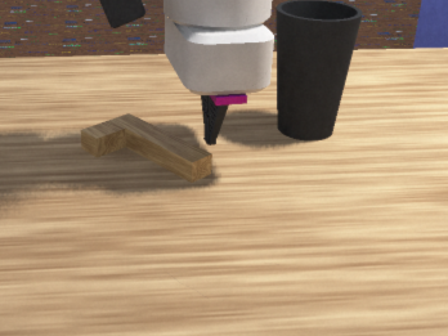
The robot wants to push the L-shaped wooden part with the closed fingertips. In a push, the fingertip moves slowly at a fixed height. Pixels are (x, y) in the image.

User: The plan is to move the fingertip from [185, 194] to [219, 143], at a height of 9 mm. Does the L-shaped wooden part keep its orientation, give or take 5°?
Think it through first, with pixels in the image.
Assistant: In the image, it goes mostly up.
The center of mass is at [145, 143].
The push's line passes right of the center of mass.
Pushing up, right of the center of mass, turns it counterclockwise.
Answer: No.
